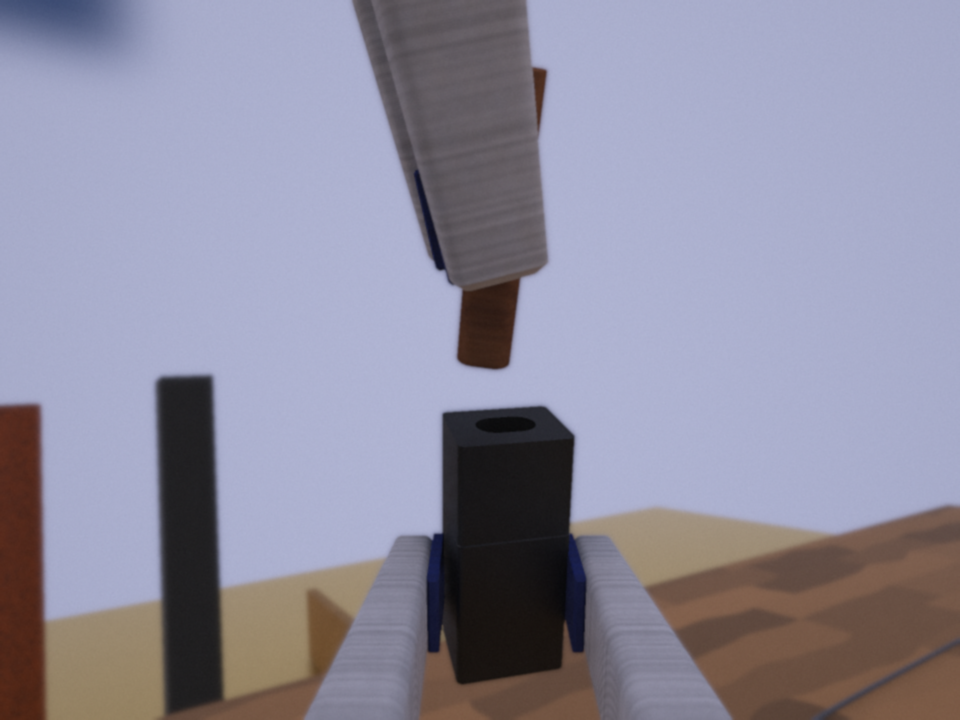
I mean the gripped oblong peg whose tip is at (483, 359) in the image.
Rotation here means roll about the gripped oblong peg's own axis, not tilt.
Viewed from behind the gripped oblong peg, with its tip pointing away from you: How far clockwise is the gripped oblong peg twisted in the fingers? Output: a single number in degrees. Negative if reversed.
19
